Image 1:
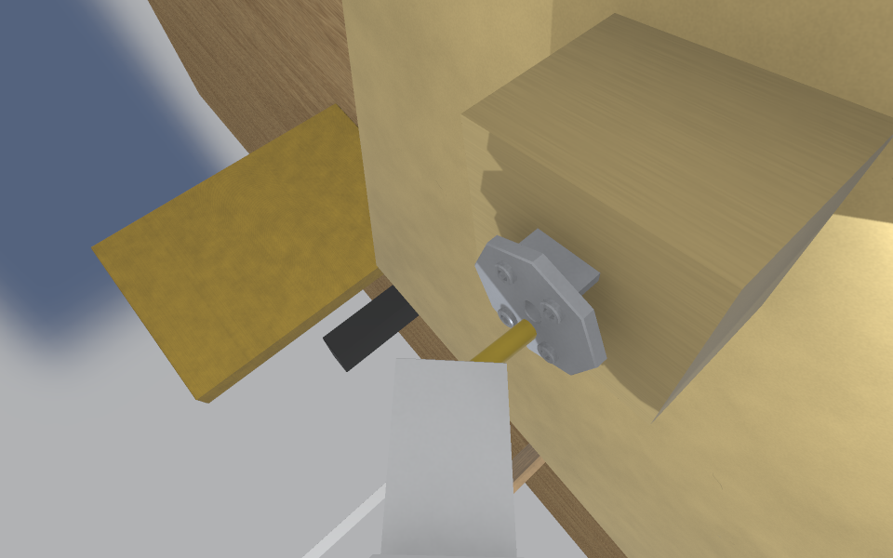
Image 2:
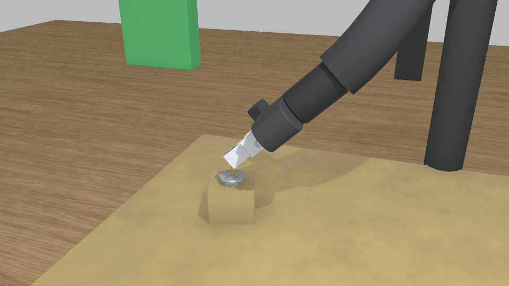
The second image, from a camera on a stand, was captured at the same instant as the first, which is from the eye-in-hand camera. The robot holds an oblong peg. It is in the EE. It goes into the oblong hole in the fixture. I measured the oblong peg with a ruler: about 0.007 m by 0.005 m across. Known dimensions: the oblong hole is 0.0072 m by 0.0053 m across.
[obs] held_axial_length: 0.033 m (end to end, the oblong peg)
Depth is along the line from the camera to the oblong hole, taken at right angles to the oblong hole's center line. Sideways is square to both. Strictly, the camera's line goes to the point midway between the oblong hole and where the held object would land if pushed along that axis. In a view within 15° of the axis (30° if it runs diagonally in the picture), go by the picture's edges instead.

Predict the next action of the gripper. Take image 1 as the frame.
Tilt the oblong peg's tail end 3° down in the image, pivoting on its tip. Twist it 8° counterclockwise, as seen from its tail end. Shift the oblong peg 3 mm up in the image and 3 mm towards the camera. Then slide it straight in.
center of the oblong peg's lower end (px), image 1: (528, 329)
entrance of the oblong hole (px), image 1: (532, 312)
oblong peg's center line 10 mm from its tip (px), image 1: (497, 353)
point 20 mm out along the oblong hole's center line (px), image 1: (470, 365)
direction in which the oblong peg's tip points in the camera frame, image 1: [0.78, -0.55, 0.28]
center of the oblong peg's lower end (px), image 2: (233, 174)
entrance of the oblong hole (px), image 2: (232, 174)
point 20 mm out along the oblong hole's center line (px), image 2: (232, 162)
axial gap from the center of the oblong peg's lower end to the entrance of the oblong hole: 3 mm
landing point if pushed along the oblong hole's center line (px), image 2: (233, 175)
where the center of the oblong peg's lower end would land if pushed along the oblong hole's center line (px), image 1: (536, 322)
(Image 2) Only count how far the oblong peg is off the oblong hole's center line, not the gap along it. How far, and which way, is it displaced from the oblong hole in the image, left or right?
1 mm right
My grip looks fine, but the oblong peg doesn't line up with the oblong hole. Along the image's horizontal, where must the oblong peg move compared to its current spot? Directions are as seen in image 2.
To the left of it.
